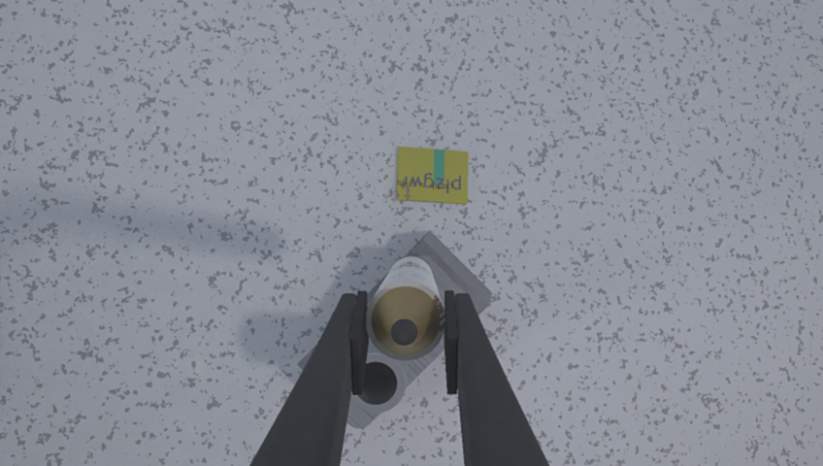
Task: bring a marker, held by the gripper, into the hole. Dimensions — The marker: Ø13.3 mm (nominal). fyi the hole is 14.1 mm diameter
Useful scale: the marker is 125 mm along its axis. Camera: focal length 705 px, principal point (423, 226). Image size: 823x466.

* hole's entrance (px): (375, 383)
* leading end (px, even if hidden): (411, 275)
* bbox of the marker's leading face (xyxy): [393, 258, 428, 293]
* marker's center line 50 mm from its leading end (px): (409, 289)
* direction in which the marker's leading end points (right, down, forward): [-0.01, 0.00, 1.00]
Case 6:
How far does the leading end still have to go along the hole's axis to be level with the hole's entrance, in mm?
Hard to tell from nearly end-on: probably 0 to 7 mm. A look from the side would settle it.
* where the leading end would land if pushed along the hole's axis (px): (411, 274)
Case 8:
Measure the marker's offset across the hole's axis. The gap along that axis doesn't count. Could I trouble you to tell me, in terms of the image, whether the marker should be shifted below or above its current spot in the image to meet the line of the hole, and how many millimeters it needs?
Below, 35.3 mm
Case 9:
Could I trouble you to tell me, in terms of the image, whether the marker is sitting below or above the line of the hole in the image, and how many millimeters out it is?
Above, 35.3 mm
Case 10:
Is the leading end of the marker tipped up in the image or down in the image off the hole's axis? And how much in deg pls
down, 1°
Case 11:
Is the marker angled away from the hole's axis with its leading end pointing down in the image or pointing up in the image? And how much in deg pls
down, 1°
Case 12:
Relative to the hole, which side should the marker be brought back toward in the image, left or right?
Left
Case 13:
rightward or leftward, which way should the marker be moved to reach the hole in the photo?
leftward
